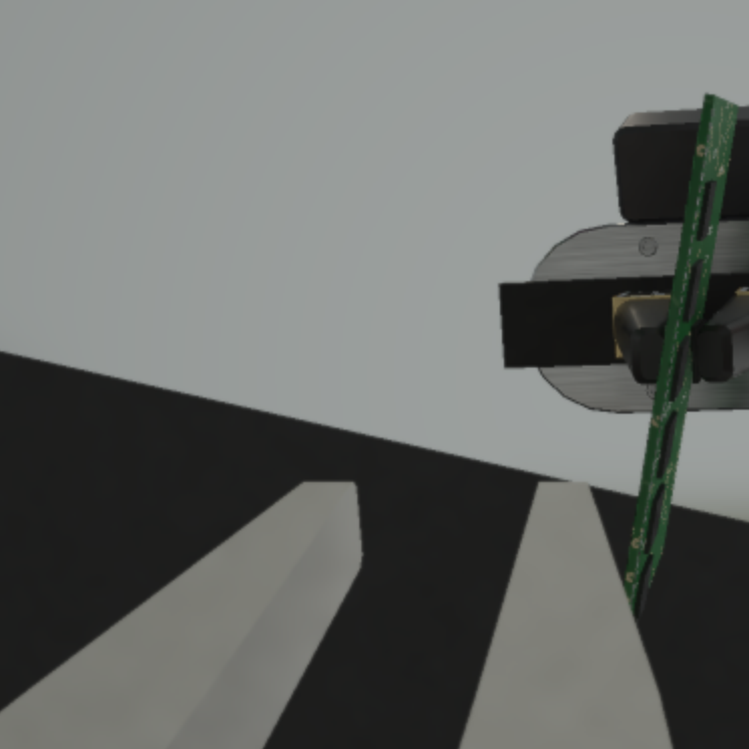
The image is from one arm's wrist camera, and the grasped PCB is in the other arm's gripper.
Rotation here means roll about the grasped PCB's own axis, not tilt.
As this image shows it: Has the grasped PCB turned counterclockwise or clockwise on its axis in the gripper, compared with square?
Clockwise
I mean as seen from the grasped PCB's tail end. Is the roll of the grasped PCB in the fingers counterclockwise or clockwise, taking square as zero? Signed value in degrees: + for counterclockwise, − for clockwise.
12.6
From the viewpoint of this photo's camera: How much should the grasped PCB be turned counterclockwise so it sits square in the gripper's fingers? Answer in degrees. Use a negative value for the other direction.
12.6
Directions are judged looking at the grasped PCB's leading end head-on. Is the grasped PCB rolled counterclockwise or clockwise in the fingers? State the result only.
Clockwise
